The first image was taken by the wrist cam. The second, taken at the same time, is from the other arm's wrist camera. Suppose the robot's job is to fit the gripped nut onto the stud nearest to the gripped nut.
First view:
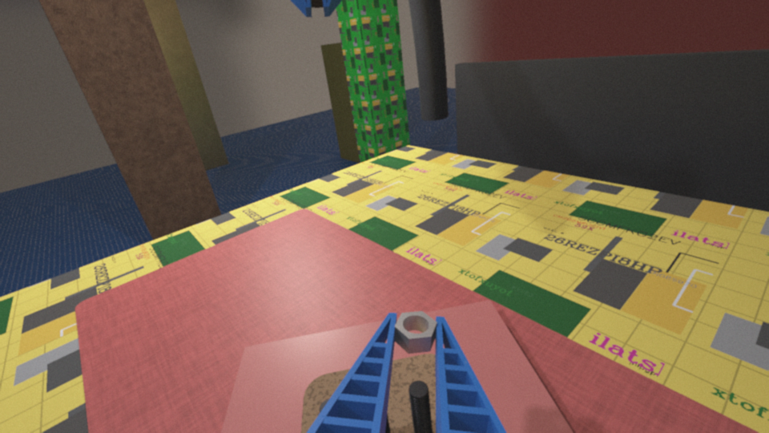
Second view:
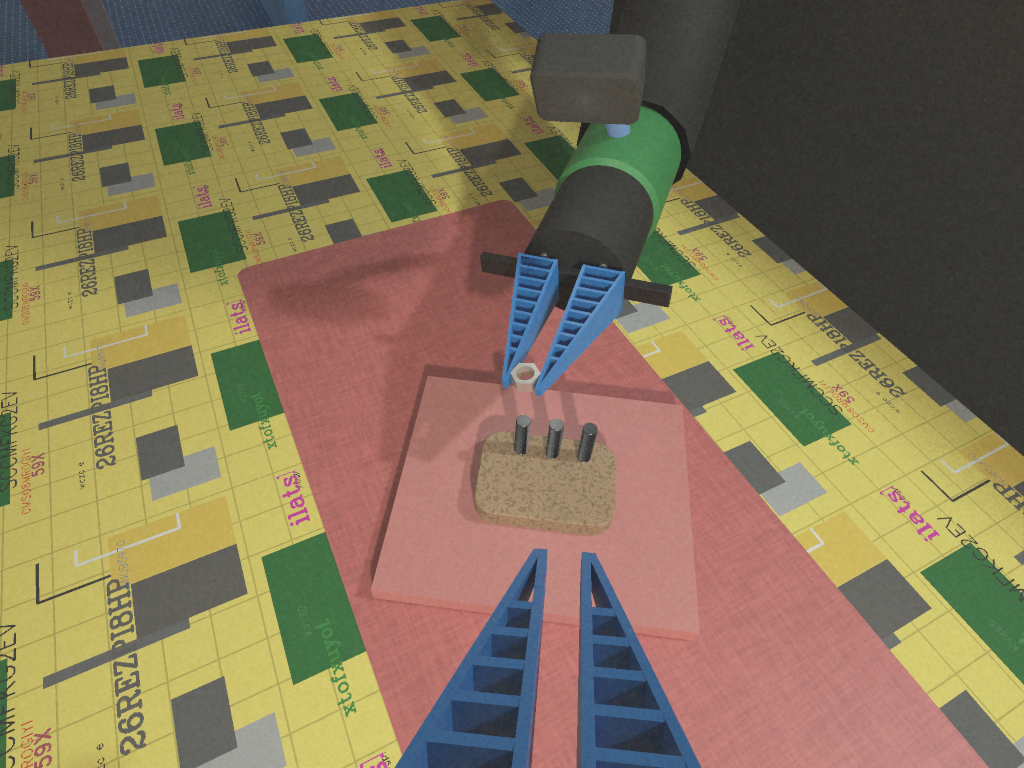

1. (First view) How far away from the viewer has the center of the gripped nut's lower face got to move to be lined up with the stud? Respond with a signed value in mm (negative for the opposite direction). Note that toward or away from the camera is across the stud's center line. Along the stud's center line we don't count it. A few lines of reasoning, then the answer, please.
The first view: lower end at (415, 339), stud at (418, 388)
The second view: lower end at (526, 381), stud at (523, 420)
Let g be the gap along the axis, d the offset away from the first view's camera, and s the offset to the right in the first view
s ≈ 0.8 mm
In the first view it looks 15.4 mm out along the axis: 0.61 g + 0.8 d = 15.4
In the second view it looks 19.0 mm out along the axis: 0.59 g - 0.8 d + 0.13 s = 19.0
Solving: g = 28.6 mm, d = -2.5 mm
Answer: 2.5
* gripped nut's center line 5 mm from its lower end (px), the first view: (415, 328)
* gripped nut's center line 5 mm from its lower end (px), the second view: (525, 375)
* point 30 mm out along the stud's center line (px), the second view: (526, 384)
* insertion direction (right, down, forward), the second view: [-0.04, 0.63, 0.77]
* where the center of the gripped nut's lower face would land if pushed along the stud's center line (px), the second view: (523, 416)
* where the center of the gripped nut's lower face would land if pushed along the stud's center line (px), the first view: (421, 394)
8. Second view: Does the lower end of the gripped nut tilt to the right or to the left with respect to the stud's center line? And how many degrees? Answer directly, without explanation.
7° right
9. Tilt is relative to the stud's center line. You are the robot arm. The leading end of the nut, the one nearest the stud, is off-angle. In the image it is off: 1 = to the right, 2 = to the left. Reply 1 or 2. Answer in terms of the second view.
1
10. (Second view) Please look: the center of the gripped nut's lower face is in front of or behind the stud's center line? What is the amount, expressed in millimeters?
2.7 mm behind
